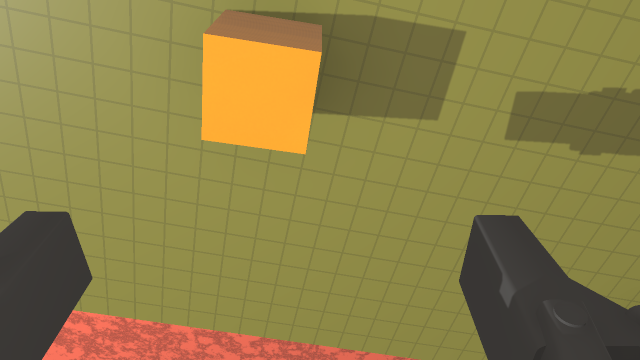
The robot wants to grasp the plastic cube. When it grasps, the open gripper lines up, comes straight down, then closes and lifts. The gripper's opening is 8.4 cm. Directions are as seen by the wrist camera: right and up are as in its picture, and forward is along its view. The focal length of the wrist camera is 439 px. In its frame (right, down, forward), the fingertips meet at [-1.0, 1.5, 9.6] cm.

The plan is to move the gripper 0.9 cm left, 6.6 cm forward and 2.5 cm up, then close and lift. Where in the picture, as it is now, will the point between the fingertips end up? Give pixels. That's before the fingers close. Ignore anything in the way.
[269, 152]

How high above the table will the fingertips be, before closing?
2.0 cm

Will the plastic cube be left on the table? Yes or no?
Yes

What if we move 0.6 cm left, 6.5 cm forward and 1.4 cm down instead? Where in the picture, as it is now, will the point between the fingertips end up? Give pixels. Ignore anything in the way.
[276, 259]

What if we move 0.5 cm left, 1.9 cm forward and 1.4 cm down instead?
[262, 289]

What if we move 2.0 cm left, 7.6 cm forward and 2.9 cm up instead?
[243, 144]

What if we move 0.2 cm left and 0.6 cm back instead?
[261, 254]

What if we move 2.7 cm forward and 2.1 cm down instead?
[283, 310]

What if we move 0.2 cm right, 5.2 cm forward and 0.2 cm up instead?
[295, 218]
